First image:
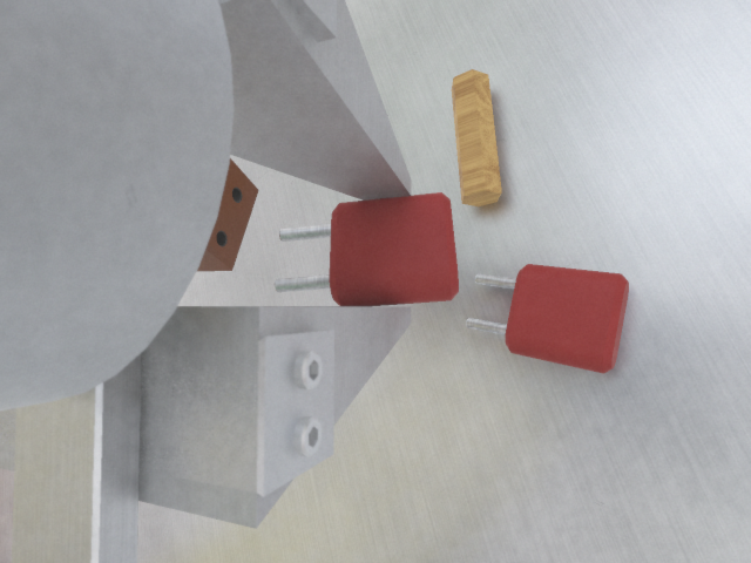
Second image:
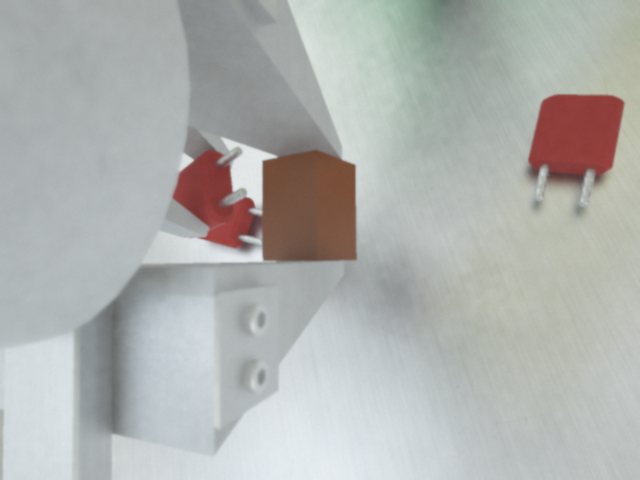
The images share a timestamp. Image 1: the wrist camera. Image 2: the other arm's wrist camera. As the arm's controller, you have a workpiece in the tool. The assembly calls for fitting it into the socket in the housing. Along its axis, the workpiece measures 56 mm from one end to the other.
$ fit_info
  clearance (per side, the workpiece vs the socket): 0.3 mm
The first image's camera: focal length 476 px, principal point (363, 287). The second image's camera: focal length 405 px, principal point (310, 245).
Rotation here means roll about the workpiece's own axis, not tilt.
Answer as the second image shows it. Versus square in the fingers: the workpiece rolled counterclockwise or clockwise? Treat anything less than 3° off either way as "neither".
counterclockwise
